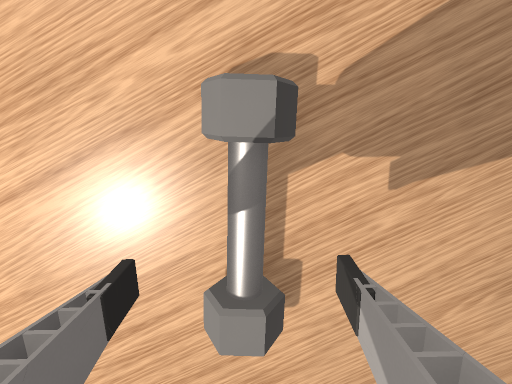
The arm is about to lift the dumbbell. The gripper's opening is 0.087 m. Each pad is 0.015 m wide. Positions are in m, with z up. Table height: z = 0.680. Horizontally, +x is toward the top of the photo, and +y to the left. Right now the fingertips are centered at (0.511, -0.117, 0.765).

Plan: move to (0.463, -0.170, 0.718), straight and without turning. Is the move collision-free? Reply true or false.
false

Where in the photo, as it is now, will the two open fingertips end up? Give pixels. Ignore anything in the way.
(257, 307) and (395, 304)

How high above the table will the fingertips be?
0.038 m

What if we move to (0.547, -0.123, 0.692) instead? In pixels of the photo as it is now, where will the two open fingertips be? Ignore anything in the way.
(185, 169) and (319, 166)

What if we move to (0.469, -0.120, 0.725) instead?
(175, 305) and (319, 302)

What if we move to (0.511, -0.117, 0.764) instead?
(138, 276) and (335, 272)

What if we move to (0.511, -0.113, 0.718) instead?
(161, 236) and (307, 233)

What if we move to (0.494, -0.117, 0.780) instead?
(127, 333) and (342, 329)

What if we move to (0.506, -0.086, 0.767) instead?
(65, 289) and (264, 285)

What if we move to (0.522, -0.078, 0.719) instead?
(100, 219) and (249, 216)

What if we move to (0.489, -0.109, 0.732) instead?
(150, 282) and (304, 279)
